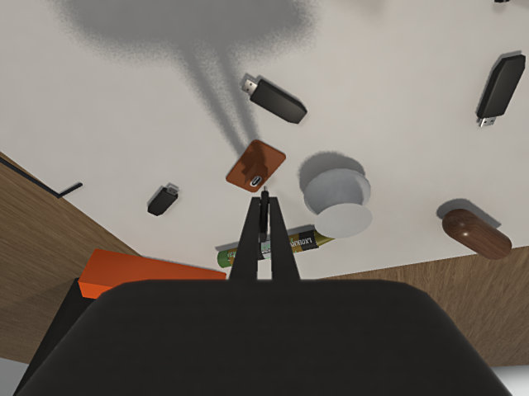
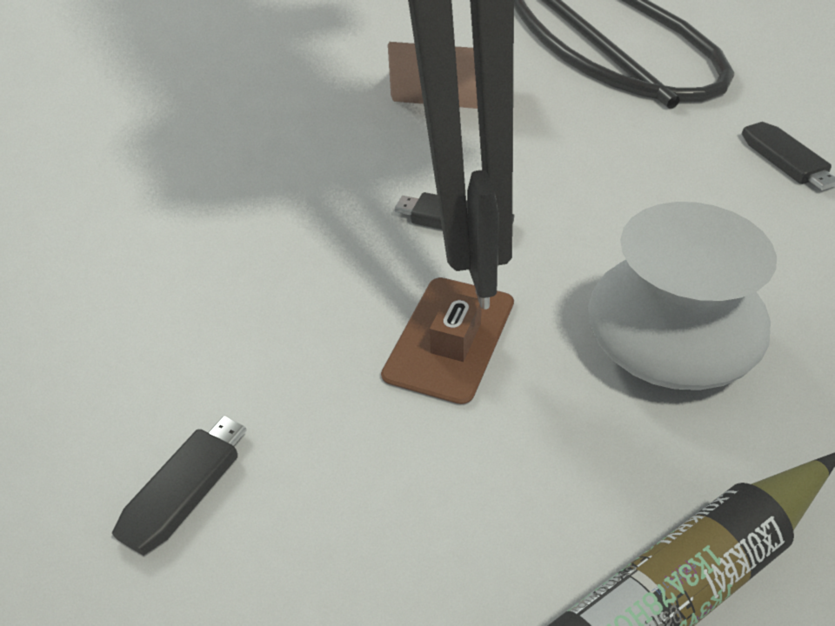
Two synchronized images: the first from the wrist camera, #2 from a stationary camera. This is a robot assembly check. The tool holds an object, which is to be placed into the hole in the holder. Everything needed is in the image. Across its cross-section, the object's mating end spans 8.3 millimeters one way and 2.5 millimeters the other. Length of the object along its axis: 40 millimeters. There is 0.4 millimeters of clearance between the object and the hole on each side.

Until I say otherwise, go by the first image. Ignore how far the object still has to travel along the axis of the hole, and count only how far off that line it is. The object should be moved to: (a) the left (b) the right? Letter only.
a
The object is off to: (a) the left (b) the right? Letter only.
b
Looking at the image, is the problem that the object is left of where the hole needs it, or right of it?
It's right of it.
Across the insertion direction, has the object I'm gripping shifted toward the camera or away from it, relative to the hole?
It has shifted away from the camera.
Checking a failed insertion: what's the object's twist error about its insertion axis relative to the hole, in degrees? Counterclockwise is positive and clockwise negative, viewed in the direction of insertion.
32°
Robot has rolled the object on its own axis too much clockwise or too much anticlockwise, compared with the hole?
anticlockwise
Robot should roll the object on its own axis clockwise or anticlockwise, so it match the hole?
clockwise
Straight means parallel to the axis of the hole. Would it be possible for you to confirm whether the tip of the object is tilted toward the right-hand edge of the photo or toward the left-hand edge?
It is tilted toward the right-hand edge.
